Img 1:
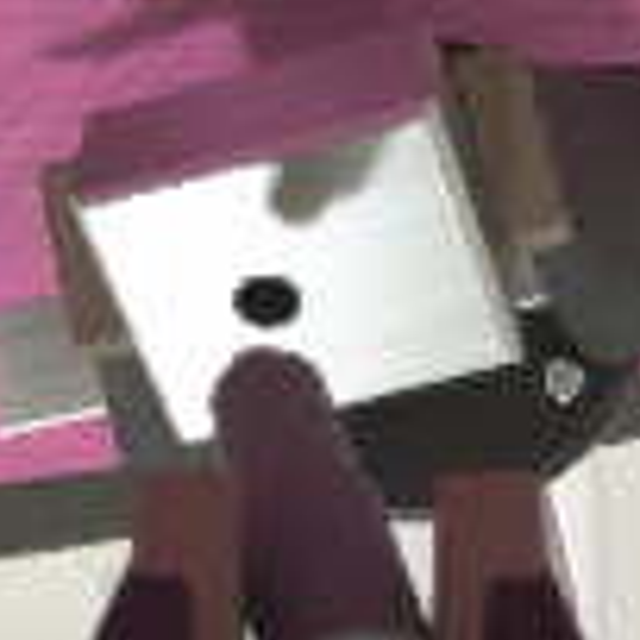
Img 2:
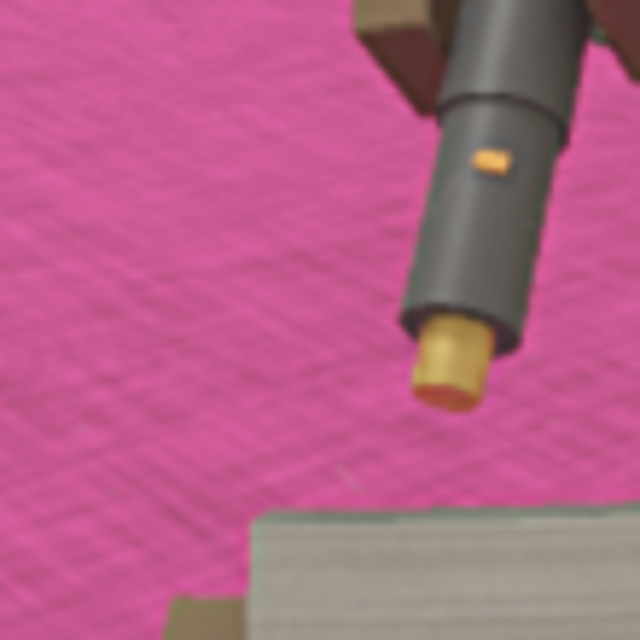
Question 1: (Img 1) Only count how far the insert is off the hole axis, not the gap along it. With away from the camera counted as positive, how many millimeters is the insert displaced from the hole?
-1.3 mm
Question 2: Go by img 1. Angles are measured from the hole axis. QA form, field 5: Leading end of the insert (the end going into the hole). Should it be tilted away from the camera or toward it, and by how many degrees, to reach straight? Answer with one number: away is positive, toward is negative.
-10°
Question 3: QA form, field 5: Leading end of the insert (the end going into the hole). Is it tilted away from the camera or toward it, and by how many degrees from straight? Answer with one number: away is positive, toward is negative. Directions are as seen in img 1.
10°
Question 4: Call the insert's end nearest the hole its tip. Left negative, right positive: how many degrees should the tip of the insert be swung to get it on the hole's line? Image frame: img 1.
10°
